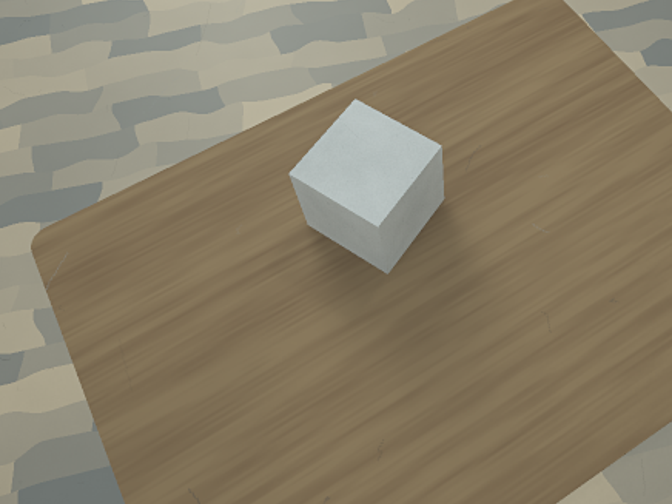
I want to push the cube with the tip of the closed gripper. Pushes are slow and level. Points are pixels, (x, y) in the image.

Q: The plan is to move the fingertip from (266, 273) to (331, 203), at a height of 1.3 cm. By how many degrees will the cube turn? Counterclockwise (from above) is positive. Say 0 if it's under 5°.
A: -12
